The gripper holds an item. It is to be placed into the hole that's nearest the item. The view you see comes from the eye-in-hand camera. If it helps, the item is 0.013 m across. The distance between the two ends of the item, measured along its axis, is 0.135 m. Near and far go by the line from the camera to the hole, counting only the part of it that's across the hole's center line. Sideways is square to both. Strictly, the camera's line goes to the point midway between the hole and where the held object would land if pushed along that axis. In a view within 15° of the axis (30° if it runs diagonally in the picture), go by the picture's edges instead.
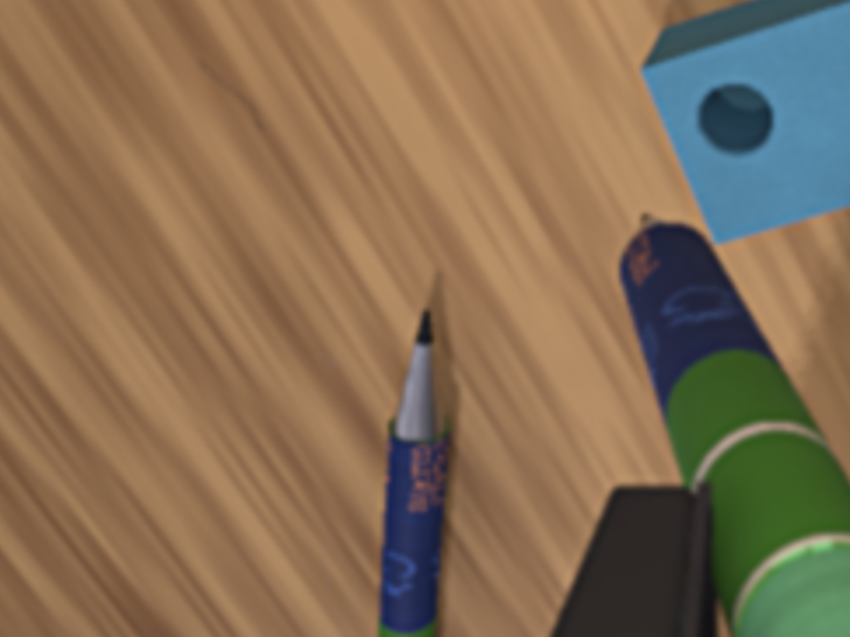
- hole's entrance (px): [735, 119]
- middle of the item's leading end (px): [645, 218]
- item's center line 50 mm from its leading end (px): [689, 317]
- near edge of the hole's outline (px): [748, 86]
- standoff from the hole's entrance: 45 mm
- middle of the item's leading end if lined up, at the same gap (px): [699, 231]
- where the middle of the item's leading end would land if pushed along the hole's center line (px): [691, 108]
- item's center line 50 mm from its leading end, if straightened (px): [568, 405]
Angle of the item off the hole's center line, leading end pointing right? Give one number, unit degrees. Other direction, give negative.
-11
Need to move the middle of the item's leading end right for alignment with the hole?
yes
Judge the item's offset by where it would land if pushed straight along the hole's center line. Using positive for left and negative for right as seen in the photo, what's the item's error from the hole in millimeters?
+8 mm
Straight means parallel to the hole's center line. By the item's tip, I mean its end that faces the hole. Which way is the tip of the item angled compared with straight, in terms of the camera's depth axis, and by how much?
Away from the camera, 18°
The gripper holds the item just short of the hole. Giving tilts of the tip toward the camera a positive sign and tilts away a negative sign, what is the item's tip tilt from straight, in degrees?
-18°
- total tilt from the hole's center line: 21 degrees
